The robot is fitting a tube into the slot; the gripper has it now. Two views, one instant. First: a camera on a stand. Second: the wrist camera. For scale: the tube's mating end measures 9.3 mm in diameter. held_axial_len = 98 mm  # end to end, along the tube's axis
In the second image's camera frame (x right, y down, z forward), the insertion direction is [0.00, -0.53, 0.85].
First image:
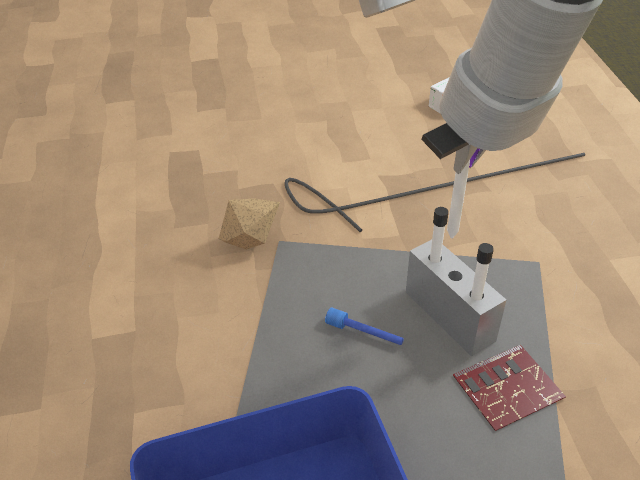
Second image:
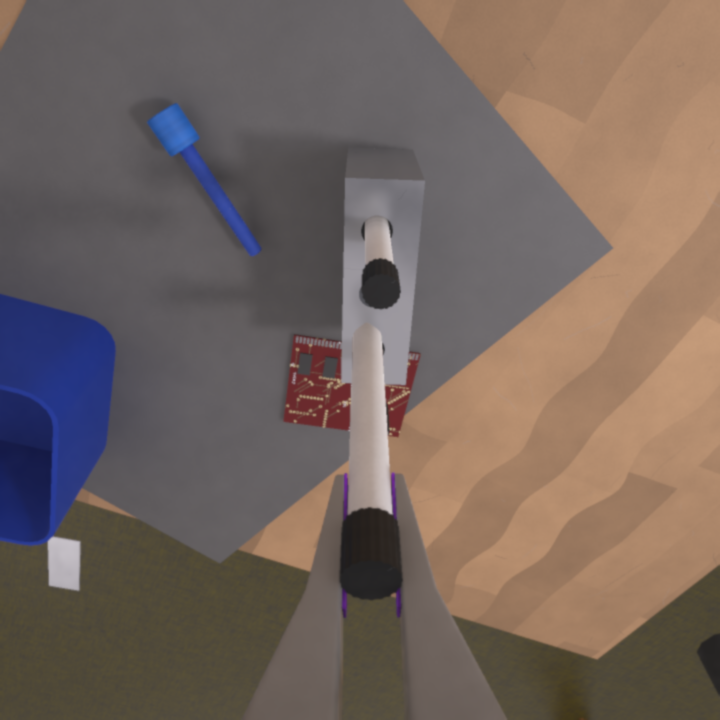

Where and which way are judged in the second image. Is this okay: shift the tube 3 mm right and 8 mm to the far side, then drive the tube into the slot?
Yes. It's already straight, so go ahead.
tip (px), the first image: [451, 237]
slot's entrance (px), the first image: [455, 275]
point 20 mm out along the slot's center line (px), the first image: [458, 259]
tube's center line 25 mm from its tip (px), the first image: [455, 214]
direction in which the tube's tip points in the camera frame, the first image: [0.02, 0.72, 0.69]
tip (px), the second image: [366, 325]
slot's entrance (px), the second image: [373, 294]
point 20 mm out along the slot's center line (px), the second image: [374, 317]
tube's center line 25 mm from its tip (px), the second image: [367, 365]
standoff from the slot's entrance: 41 mm
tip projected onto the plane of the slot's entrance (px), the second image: [366, 276]
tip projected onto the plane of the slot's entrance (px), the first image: [446, 272]
